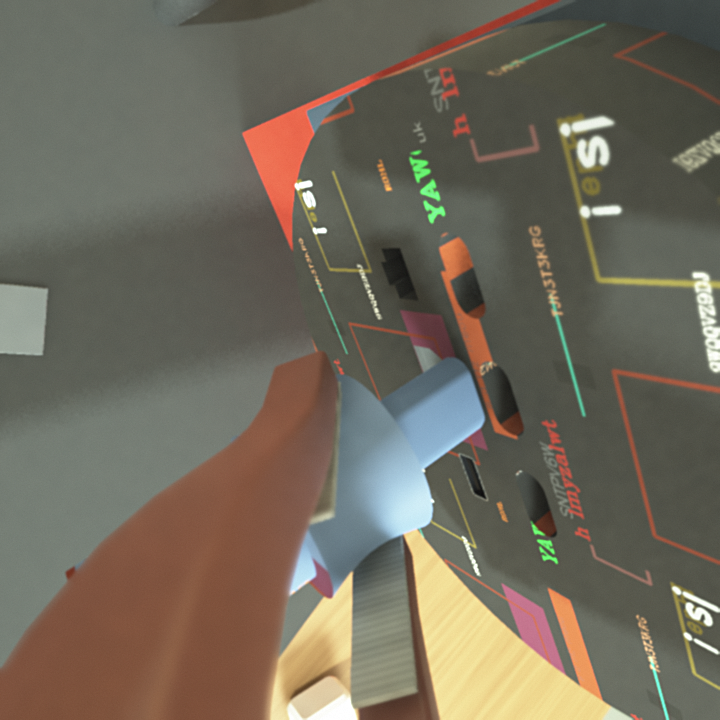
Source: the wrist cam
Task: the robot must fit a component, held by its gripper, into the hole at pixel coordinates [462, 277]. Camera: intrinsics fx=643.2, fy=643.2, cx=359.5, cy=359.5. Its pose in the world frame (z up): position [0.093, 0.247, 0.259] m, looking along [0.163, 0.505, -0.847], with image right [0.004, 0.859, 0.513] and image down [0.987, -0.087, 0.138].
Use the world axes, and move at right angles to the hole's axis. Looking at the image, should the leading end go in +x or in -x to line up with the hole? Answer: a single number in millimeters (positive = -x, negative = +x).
24.1

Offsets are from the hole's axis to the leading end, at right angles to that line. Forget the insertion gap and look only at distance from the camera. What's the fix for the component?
Move it toward the camera.
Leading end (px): [465, 391]

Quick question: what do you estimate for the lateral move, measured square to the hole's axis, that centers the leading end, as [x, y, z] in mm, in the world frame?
[-24.1, -10.7, 8.5]

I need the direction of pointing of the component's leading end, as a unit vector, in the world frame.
[-0.40, 0.92, 0.00]

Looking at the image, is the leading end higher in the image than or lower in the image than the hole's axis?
Lower

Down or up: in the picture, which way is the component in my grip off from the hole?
down

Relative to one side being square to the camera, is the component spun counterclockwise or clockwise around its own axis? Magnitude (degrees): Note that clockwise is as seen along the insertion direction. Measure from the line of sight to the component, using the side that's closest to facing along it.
Clockwise, 31°

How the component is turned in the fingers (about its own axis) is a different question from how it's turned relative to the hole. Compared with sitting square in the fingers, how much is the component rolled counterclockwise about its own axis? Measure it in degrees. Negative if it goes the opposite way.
0
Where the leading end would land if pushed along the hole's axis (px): [472, 386]
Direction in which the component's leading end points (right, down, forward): [0.79, -0.47, 0.40]
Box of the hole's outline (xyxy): [439, 233, 485, 318]
